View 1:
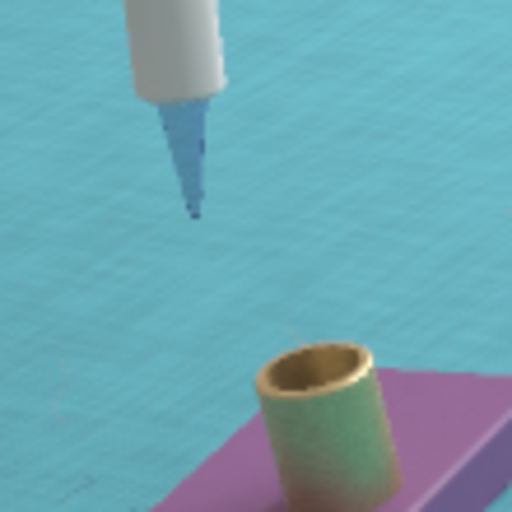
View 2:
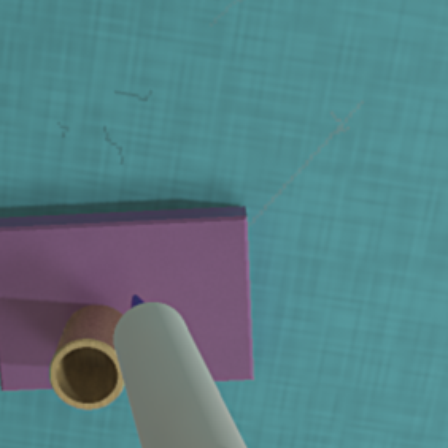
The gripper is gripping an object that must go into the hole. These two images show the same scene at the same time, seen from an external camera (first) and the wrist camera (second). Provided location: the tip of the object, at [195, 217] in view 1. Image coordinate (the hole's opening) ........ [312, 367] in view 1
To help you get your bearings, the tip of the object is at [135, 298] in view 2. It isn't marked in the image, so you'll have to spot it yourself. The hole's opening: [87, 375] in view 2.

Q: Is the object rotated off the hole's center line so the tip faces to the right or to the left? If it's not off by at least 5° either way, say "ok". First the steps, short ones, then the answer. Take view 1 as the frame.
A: Tip at [195, 217]
30 mm back along its center line: [171, 14]
If it were straight, that would be at [144, 27]
The difference has a component of 29.0 px to the right
At about 7.18 px/mm, that's 29.0 / 7.18 = 4.0 mm
Its tail end leans asin(4.0 / 30) = 8° that way, so its tip points to the left
Answer: Left
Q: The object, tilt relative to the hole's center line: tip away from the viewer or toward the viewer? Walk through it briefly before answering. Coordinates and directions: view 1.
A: If it were straight, the object would be seen about 67° from end-on
It's seen about 77° from end-on
Its tail end leans 77 - 67 = 10° away from the viewer, so its tip points toward the viewer
Answer: Toward
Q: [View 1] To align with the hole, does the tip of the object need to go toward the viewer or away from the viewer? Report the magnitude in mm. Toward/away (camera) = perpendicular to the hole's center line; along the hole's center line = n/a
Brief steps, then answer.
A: View 1: tip at [195, 217], hole at [312, 367]
View 2: tip at [135, 298], hole at [87, 375]
Let g be the gap along the axis, d the offset away from view 1's camera, and s the offset to the right in view 1
s ≈ -10.6 mm
In view 1 it looks 25.1 mm out along the axis: 0.91 g + 0.42 d = 25.1
In view 2 it looks -16.5 mm out along the axis: 0.46 g - 0.75 d + 0.48 s = -16.5
Solving: g = 16.0 mm, d = 25.0 mm
Answer: Toward, 25.0 mm
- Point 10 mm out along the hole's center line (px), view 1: [296, 305]
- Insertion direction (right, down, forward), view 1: [0.14, 0.88, 0.46]
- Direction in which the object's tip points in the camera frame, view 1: [0.05, 0.96, 0.28]
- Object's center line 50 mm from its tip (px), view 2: [183, 425]
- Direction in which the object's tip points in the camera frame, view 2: [-0.21, -0.20, 0.96]
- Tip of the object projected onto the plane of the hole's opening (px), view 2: [141, 270]
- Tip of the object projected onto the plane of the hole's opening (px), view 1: [221, 316]
